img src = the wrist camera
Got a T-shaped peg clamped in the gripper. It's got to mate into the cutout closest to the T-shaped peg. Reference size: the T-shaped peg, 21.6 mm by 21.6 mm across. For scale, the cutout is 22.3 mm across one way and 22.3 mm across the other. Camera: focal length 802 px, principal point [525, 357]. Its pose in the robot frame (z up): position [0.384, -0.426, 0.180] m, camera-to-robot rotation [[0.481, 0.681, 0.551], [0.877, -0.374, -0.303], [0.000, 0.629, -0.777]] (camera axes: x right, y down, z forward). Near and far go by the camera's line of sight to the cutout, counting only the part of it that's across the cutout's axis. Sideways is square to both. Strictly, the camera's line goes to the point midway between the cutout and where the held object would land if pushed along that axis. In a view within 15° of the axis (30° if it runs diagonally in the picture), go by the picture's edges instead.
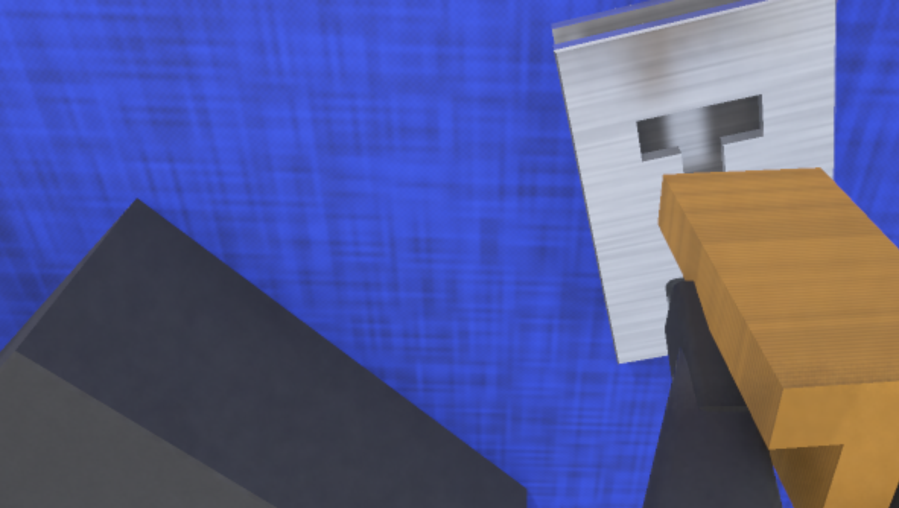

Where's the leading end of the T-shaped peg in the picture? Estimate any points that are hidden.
[730, 242]
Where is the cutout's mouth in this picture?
[703, 164]
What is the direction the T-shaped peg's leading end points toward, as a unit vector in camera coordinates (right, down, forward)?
[-0.10, -0.60, 0.79]
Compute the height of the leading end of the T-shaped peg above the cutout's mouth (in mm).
40.8
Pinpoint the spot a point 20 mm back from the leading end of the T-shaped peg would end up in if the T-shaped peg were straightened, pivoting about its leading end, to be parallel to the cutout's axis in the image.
[762, 327]
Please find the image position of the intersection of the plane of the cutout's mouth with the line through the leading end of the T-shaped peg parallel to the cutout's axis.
[685, 125]
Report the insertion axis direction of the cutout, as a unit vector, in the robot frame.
[0.00, 0.00, -1.00]
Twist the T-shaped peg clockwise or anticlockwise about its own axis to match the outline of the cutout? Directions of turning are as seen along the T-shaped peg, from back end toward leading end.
Anticlockwise
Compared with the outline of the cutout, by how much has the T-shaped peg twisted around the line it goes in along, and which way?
Clockwise, 13°.
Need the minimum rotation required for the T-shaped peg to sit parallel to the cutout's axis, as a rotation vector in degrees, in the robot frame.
[6, -1, 0]
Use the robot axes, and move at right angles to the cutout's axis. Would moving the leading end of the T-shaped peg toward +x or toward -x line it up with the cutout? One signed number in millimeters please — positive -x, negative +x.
-8.7
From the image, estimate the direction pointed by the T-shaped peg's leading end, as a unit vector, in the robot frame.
[-0.02, -0.10, -0.99]
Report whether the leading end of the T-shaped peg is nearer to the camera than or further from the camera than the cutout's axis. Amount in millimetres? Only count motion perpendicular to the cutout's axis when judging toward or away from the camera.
8.7 mm nearer
